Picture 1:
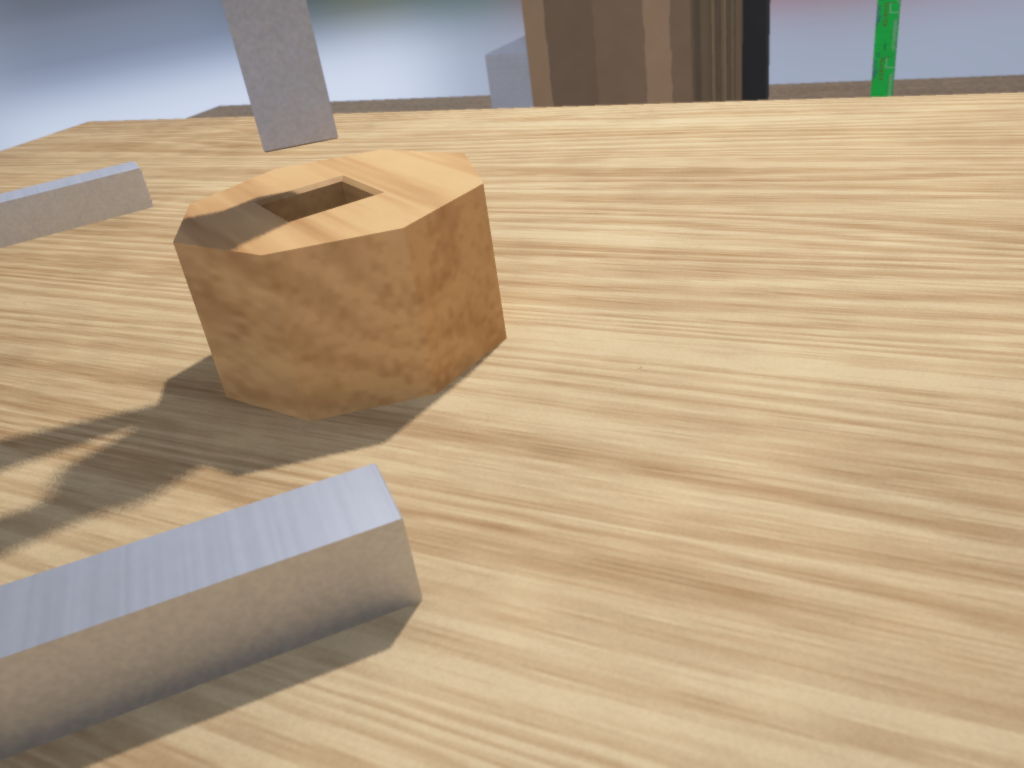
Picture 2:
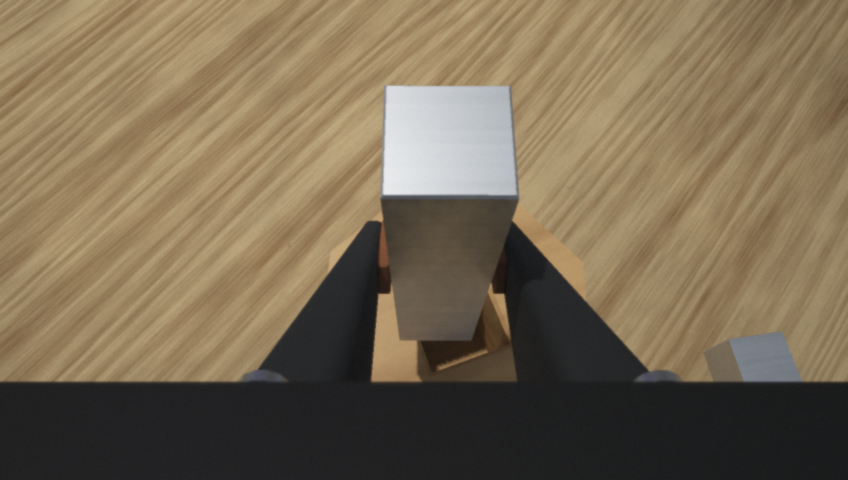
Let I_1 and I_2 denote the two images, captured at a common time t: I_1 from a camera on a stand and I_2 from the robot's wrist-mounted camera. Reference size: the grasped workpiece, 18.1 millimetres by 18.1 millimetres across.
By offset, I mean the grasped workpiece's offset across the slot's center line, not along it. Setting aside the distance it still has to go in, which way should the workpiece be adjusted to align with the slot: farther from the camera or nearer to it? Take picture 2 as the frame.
Farther
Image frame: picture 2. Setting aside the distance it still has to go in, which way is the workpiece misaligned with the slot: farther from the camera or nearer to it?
Nearer
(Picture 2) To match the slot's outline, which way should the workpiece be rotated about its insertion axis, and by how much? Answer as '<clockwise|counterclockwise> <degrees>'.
counterclockwise 20
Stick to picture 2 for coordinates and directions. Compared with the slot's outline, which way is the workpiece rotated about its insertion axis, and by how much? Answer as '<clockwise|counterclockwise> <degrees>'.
clockwise 20
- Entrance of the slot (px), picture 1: (317, 197)
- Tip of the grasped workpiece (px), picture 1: (300, 138)
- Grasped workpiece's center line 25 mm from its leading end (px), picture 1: (273, 32)
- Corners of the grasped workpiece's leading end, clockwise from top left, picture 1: (266, 137), (332, 124), (336, 138), (266, 152)
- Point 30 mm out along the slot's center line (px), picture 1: (286, 74)
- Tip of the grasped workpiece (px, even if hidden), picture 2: (435, 306)
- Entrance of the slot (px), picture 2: (456, 318)
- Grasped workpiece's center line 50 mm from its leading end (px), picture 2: (441, 225)
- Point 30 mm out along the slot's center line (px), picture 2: (463, 283)
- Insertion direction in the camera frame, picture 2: [-0.01, 0.40, 0.92]
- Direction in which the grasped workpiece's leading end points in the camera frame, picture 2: [-0.01, 0.40, 0.92]
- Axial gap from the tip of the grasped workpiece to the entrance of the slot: 14 mm
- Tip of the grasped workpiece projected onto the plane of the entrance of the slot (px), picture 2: (433, 320)
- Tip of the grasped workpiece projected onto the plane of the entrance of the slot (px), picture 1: (314, 190)
